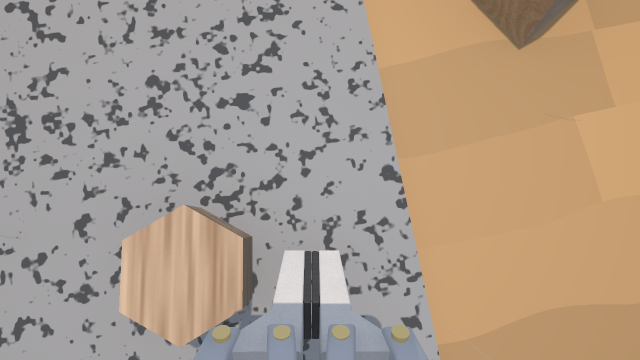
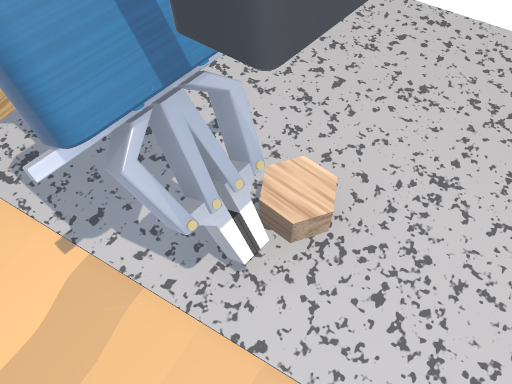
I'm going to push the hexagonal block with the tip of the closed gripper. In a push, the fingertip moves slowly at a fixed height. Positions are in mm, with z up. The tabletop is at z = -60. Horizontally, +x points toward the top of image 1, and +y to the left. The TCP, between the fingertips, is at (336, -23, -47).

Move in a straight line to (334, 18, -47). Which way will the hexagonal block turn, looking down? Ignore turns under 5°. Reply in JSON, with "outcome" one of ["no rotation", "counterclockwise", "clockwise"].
{"outcome": "no rotation"}

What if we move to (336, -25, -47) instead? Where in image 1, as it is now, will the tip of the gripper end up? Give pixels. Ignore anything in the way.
(317, 268)
